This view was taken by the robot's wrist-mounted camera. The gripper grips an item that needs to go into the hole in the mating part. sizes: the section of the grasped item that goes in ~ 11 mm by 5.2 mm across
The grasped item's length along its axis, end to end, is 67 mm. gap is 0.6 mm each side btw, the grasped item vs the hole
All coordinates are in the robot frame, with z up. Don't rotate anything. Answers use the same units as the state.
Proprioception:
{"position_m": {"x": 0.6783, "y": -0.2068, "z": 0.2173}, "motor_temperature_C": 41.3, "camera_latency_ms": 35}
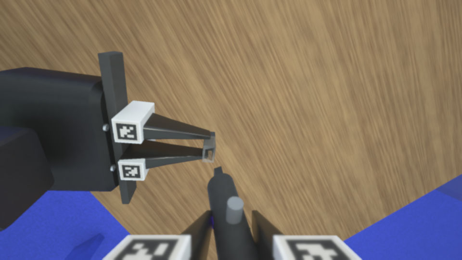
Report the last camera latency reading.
35 ms
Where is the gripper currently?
{"x": 0.6783, "y": -0.2068, "z": 0.2173}
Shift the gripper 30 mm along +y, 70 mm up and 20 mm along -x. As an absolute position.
{"x": 0.6583, "y": -0.1768, "z": 0.2873}
